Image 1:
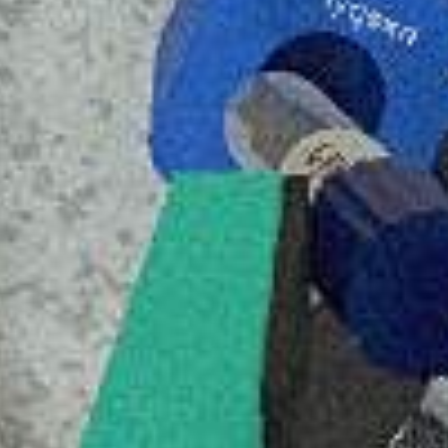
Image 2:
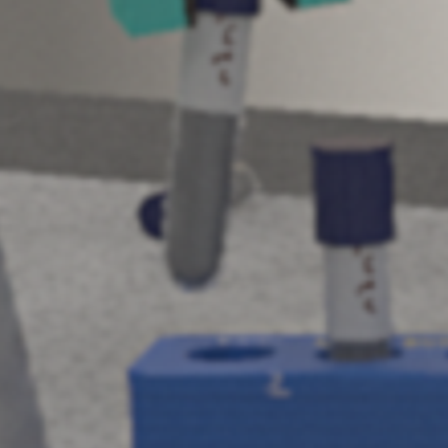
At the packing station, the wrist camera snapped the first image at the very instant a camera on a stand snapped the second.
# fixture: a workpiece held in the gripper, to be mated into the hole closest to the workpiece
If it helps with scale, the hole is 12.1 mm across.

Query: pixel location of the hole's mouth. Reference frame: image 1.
[320, 98]

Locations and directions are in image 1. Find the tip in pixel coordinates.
[267, 114]

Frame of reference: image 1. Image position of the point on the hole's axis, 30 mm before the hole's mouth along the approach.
[346, 182]

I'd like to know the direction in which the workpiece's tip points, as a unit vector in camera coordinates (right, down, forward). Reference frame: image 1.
[-0.26, -0.23, 0.94]

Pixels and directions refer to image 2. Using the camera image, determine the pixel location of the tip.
[190, 292]

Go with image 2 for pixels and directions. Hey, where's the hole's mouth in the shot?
[230, 352]

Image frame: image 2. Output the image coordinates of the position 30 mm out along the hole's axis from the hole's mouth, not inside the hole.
[219, 135]

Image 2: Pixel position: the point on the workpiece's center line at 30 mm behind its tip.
[212, 73]

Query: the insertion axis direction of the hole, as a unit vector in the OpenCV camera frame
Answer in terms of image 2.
[0.01, 0.96, 0.29]

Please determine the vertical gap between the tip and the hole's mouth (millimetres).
8.7 mm

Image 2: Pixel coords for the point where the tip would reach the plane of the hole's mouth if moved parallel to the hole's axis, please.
[193, 355]

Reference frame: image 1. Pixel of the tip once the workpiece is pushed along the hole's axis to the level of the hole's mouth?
[263, 92]

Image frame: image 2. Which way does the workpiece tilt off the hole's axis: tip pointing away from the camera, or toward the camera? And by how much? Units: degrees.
toward, 2.0 deg

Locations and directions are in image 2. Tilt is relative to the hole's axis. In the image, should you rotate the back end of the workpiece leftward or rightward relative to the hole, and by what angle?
Leftward, 8.8°

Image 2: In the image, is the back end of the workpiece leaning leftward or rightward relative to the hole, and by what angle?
Rightward, 8.8°

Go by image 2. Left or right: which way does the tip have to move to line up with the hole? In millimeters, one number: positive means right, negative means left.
5.1

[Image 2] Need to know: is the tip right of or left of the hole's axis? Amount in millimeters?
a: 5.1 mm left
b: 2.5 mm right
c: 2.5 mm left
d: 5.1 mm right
a
